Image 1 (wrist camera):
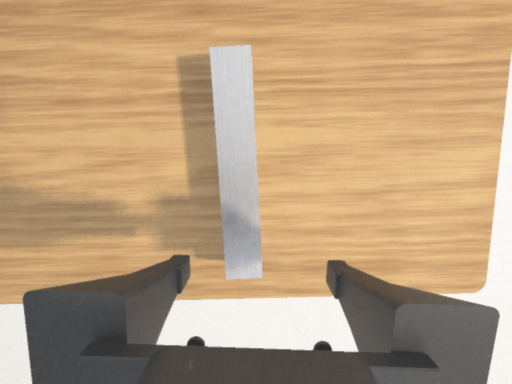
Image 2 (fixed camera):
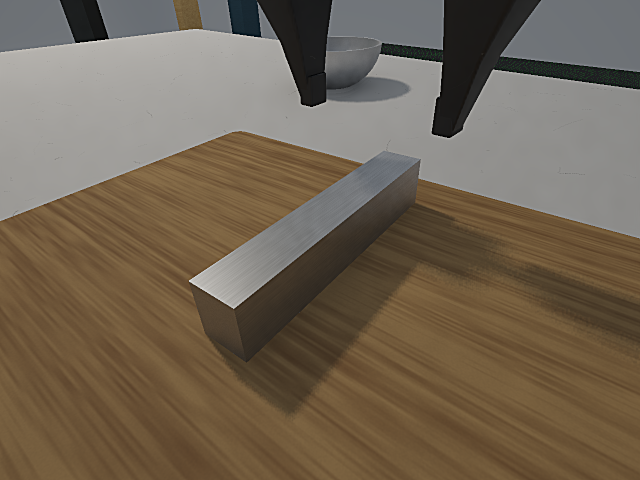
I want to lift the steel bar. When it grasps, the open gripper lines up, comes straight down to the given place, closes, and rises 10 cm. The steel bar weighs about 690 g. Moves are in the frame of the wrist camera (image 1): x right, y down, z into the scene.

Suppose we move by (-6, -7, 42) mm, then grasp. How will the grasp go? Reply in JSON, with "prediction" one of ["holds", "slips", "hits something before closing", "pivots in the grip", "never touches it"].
{"prediction": "pivots in the grip"}

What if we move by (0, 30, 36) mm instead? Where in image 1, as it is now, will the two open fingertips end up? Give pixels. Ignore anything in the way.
(204, 296) and (311, 300)

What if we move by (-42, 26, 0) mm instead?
(110, 315) and (246, 319)
